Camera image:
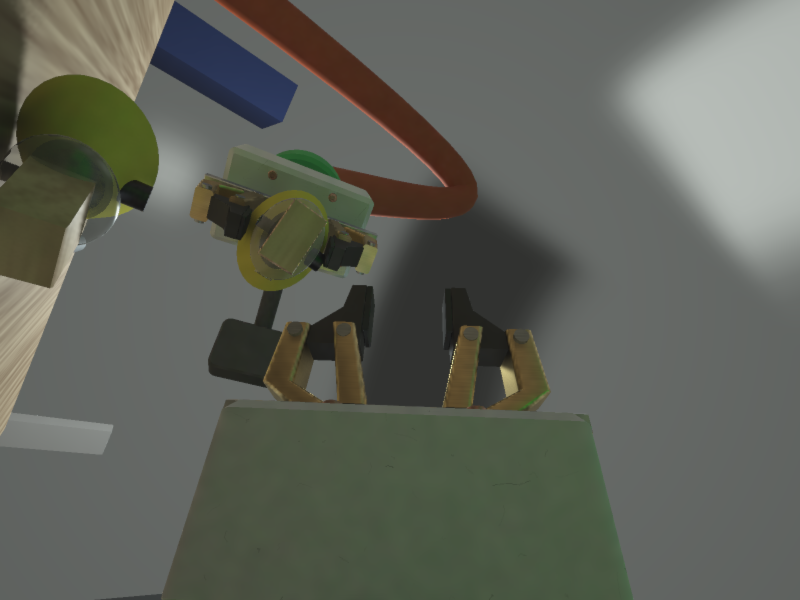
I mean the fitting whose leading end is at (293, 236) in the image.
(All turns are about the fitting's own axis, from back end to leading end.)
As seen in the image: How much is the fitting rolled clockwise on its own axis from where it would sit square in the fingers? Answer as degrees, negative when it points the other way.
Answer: 16

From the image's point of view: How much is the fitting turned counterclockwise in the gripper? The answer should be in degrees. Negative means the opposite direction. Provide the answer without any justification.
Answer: -16

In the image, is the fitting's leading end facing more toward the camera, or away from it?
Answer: Toward

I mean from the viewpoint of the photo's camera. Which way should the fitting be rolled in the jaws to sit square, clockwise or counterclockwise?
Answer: Counterclockwise

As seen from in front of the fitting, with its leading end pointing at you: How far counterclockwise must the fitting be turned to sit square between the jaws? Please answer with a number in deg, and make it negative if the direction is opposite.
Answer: 16
